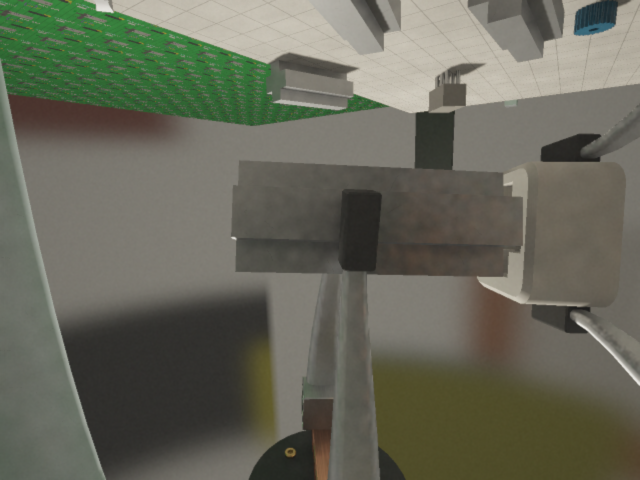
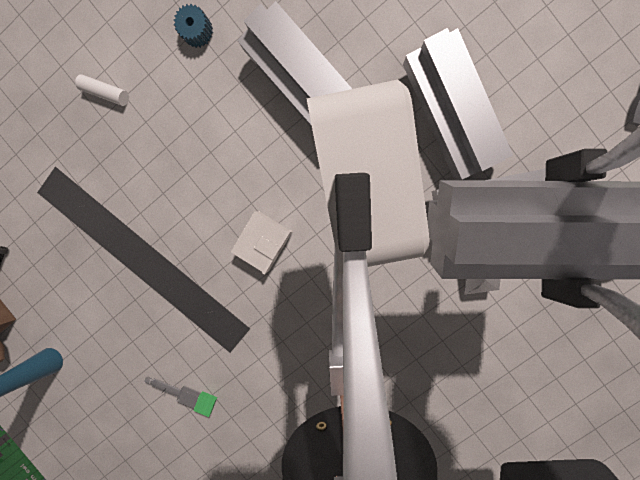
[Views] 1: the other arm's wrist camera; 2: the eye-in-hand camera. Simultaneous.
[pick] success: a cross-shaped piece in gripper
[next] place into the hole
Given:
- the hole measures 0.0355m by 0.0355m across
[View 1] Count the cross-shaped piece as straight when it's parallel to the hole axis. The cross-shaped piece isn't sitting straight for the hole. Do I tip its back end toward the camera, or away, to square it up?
Away

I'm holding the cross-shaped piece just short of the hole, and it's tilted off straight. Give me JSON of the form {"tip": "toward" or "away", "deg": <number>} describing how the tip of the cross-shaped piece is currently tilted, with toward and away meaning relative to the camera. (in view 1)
{"tip": "away", "deg": 11}

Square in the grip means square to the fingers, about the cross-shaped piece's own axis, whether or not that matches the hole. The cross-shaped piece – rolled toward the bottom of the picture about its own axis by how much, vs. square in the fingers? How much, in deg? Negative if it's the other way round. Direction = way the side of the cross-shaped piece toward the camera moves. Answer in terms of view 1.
-16

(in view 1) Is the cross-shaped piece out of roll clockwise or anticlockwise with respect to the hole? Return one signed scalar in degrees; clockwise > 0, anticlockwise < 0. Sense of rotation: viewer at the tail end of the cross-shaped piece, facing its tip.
-5

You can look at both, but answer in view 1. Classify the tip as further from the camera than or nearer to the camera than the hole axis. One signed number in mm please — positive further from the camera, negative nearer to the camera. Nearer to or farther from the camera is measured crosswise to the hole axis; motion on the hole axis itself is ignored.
-19.8

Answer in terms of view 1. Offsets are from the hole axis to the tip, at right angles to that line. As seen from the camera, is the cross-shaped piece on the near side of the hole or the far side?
near
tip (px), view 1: (490, 226)
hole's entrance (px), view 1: (501, 229)
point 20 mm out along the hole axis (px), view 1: (448, 228)
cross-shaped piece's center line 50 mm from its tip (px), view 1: (344, 221)
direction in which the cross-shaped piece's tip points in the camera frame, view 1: [1.00, 0.03, 0.09]
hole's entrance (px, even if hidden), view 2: (404, 181)
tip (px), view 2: (440, 229)
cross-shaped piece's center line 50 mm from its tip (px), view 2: (575, 229)
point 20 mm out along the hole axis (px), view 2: (460, 170)
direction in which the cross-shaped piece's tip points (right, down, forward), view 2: [-1.00, 0.00, 0.00]
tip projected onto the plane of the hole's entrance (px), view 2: (411, 234)
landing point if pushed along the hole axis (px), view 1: (524, 227)
